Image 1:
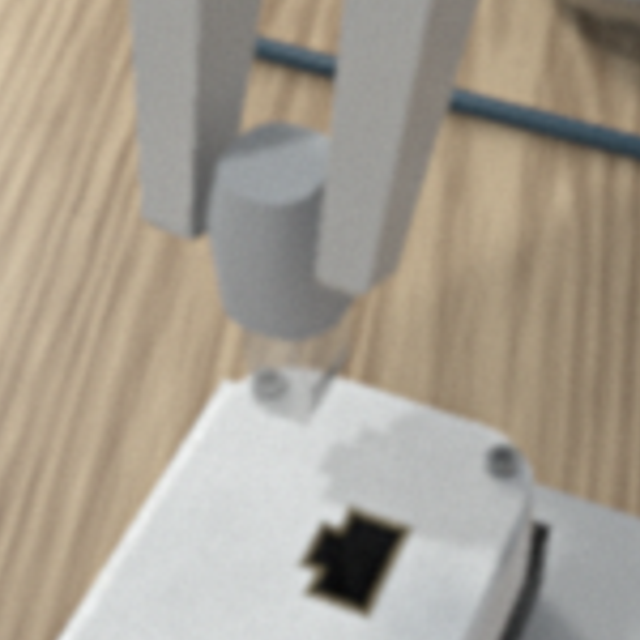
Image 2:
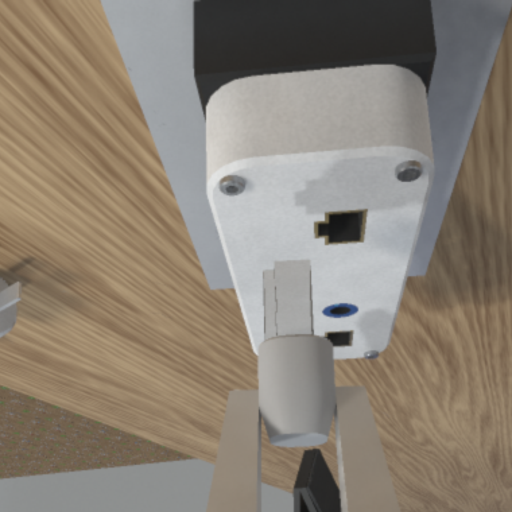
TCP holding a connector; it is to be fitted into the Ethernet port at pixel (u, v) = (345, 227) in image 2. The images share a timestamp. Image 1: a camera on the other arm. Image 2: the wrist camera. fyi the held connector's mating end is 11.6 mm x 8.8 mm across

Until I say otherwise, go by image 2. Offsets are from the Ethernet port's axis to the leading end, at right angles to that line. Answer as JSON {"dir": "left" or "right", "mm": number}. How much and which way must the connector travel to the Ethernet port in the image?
{"dir": "right", "mm": 10.9}
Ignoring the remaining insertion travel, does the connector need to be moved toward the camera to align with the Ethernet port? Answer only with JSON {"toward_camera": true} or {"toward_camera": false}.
{"toward_camera": false}
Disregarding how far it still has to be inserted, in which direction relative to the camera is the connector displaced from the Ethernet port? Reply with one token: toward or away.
toward
